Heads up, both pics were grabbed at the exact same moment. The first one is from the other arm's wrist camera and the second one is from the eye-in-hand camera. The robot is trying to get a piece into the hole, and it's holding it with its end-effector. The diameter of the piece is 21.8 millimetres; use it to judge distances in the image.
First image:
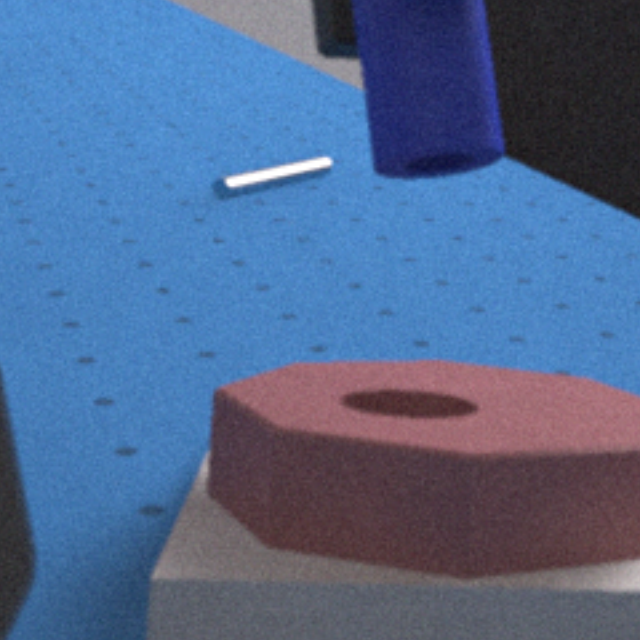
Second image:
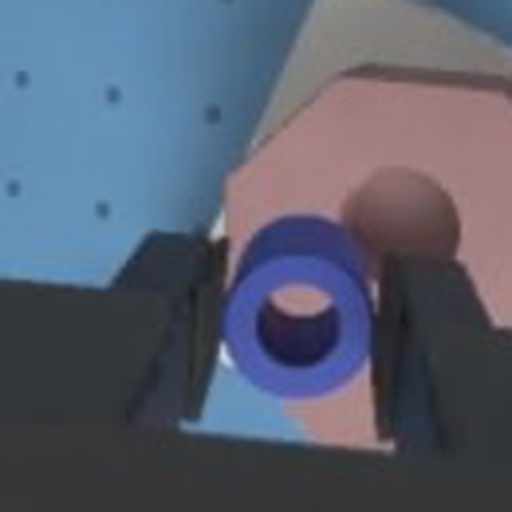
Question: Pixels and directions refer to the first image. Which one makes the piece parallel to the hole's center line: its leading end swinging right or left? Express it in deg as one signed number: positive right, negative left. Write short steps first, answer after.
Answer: Leading end at [439, 163]
20 mm back along its center line: [424, 48]
If it were straight, that would be at [448, 42]
The difference has a component of 23.6 px left
At about 6.03 px/mm, that's 23.6 / 6.03 = 3.9 mm
Its back end leans asin(3.9 / 20) = 11° that way, so its leading end points right
So: -11
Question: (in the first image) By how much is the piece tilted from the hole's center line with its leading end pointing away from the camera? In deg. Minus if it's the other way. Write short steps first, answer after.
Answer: If it were straight, the piece would be seen about 89° from end-on
It's seen about 103° from end-on
Its back end leans 103 - 89 = 14° away from the camera, so its leading end points toward the camera
So: -14
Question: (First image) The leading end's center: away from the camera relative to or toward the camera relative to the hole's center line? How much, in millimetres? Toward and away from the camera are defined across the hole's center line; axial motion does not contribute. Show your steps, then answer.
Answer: The first image: leading end at [439, 163], hole at [409, 403]
The second image: leading end at [302, 279], hole at [399, 228]
Let g be the gap along the axis, d the offset away from the first image's camera, and s the offset to the right in the first image
s ≈ 2.0 mm
In the first image it looks 39.8 mm out along the axis: 0.98 g + 0.2 d = 39.8
In the second image it looks -3.4 mm across the axis (down is positive): 0.94 d + 0.34 s = -3.4
Solving: g = 41.5 mm, d = -4.3 mm
So: toward, 4.3 mm
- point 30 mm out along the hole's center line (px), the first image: [422, 228]
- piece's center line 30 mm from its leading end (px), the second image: [298, 325]
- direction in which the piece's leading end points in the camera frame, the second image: [0.06, -0.25, 0.97]
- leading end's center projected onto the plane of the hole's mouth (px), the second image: [375, 225]
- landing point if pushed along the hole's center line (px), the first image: [420, 409]
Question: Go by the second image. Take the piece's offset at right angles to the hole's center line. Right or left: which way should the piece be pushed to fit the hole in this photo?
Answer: It should be pushed to the right.
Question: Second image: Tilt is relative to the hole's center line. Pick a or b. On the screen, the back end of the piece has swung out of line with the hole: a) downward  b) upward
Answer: b
